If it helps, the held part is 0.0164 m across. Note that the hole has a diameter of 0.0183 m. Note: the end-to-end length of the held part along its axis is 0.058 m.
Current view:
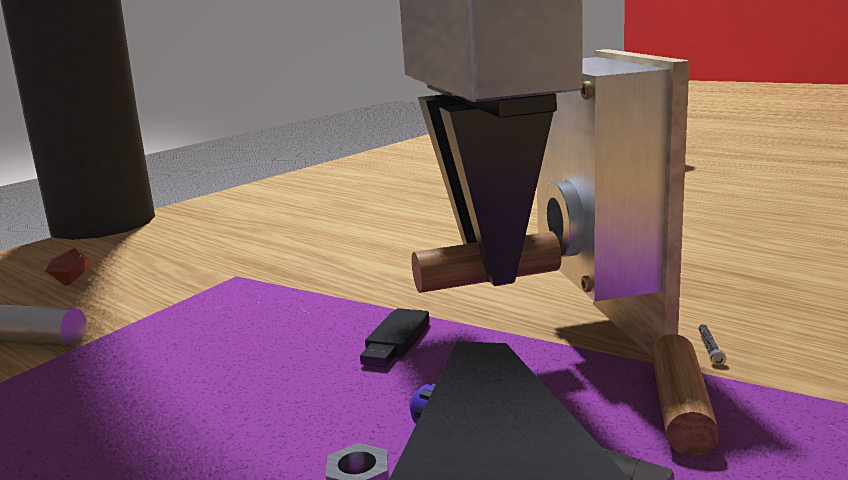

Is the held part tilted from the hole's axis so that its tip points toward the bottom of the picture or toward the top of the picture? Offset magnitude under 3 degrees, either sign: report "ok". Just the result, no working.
ok
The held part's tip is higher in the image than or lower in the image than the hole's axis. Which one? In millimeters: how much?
Lower, 12.5 mm
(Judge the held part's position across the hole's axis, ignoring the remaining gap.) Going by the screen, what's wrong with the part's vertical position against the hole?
It's low
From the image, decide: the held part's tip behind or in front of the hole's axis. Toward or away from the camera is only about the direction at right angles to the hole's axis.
Behind
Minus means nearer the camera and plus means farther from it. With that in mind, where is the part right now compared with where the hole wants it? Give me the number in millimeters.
+2.8 mm
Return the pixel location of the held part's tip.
x=553, y=251
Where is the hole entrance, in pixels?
x=554, y=219
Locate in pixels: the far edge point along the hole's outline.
x=547, y=221
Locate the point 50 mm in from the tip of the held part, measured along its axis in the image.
x=435, y=269
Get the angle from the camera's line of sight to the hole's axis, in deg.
69.7 degrees
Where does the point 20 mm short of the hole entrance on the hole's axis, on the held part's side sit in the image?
x=507, y=226
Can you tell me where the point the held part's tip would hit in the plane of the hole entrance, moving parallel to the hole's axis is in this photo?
x=556, y=250
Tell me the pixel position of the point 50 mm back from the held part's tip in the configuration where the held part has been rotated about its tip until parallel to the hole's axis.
x=434, y=267
